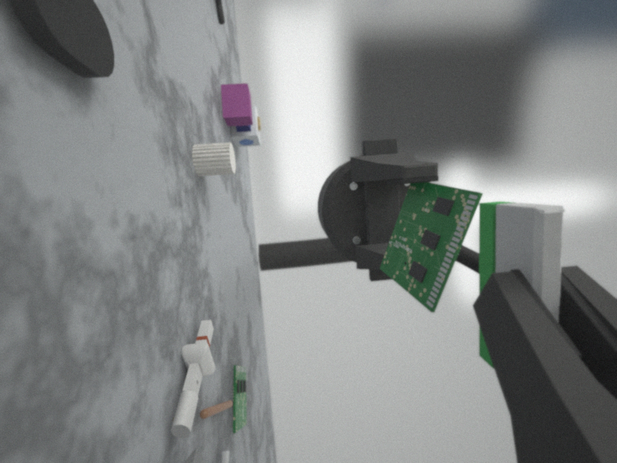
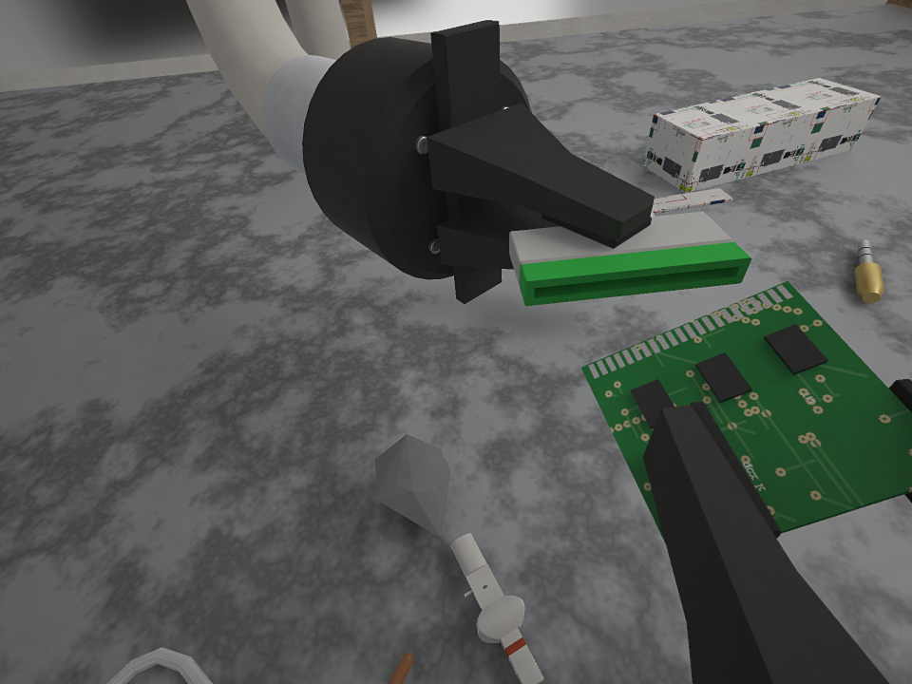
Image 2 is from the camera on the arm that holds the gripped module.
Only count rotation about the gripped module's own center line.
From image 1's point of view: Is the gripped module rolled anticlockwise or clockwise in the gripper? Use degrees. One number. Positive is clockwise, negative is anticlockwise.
20

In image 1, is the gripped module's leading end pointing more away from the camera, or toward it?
toward
